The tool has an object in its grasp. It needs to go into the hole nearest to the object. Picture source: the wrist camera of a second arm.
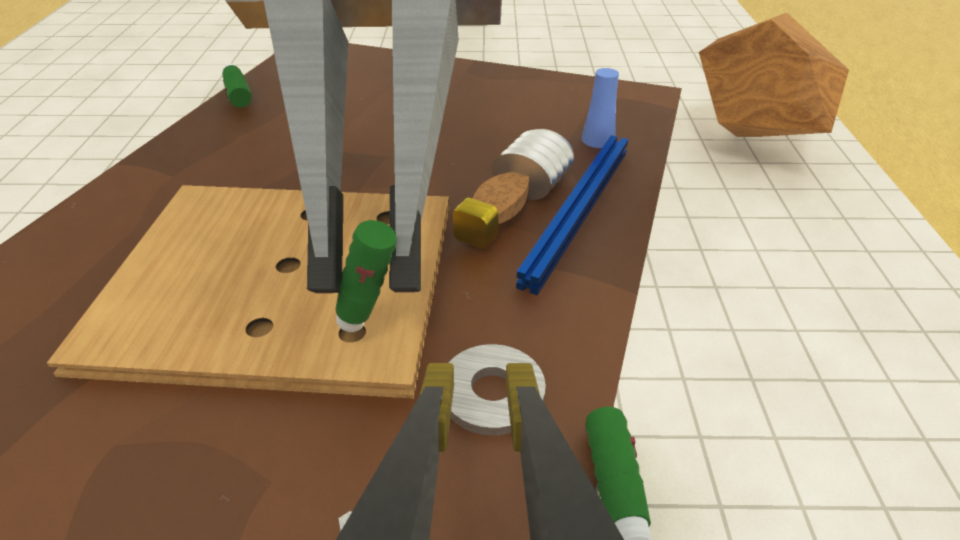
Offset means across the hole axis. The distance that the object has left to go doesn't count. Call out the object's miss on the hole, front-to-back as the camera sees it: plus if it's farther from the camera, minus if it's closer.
-8.2 mm
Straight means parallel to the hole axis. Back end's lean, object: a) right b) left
a
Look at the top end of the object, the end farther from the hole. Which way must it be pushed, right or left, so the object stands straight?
Left
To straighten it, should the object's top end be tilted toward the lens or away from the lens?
Away from the lens, 9 degrees.
